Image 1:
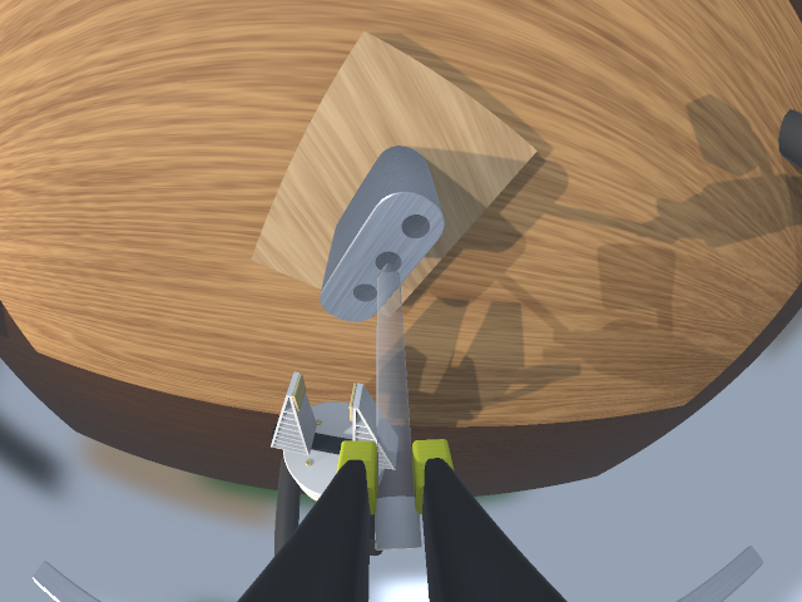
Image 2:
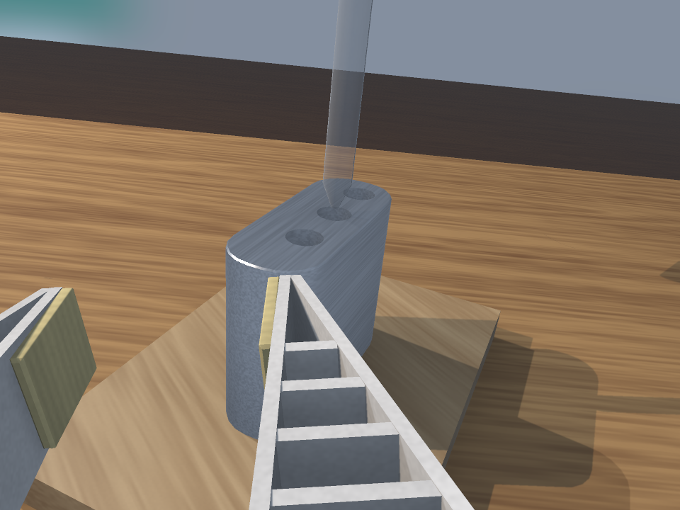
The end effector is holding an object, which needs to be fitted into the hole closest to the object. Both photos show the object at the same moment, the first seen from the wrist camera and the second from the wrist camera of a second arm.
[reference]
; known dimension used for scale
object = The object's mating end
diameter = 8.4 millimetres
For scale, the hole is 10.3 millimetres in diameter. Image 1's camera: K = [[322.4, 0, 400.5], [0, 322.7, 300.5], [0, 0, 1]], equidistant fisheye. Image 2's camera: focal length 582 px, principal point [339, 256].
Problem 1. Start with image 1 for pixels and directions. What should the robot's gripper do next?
It's lined up and straight, so push it straight in.
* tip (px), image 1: [388, 265]
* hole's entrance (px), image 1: [388, 262]
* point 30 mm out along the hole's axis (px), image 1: [389, 318]
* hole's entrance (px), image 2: [334, 213]
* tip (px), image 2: [334, 207]
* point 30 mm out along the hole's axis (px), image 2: [343, 111]
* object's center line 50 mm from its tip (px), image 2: [353, 25]
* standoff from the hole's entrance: 2.0 mm
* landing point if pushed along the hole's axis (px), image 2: [334, 213]
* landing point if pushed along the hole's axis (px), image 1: [388, 262]
